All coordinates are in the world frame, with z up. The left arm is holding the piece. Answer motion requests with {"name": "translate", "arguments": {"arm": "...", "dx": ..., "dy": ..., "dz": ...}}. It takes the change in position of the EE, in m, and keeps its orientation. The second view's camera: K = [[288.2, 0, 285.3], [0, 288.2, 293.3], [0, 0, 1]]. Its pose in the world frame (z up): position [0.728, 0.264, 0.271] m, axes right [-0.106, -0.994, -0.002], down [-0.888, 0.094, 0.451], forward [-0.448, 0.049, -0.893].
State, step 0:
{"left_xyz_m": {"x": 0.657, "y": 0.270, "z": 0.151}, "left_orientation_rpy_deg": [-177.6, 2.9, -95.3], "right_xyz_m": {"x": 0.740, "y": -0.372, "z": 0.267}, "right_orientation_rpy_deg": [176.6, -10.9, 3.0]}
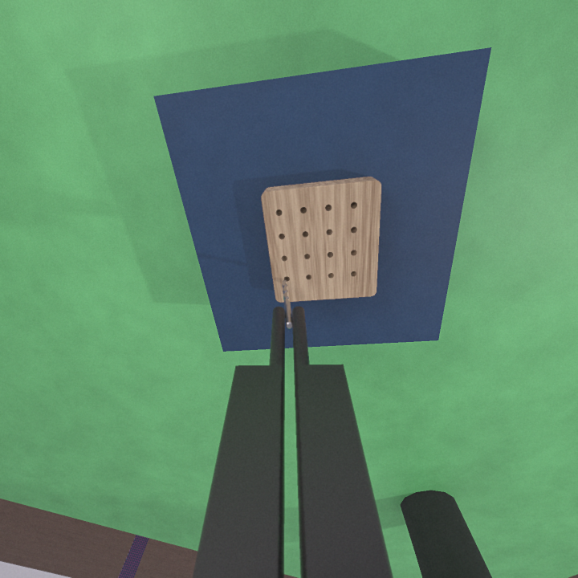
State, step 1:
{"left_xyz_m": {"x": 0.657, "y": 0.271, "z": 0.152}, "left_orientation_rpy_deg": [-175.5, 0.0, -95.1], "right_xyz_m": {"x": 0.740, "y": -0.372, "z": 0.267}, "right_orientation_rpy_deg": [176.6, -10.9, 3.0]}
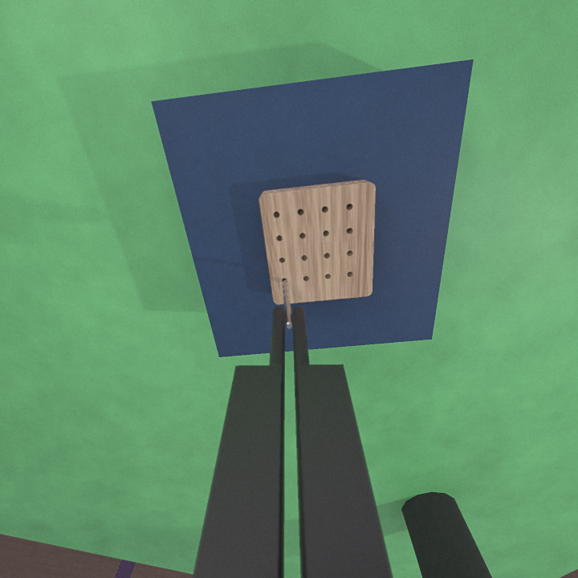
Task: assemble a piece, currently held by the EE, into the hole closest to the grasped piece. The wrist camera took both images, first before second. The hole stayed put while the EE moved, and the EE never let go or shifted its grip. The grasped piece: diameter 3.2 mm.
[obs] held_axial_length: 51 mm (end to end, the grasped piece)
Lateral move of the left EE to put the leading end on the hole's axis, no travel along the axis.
{"name": "translate", "arguments": {"arm": "left", "dx": 0.000, "dy": 0.000, "dz": 0.000}}
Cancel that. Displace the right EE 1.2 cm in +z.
{"name": "translate", "arguments": {"arm": "right", "dx": 0.000, "dy": 0.000, "dz": 0.012}}
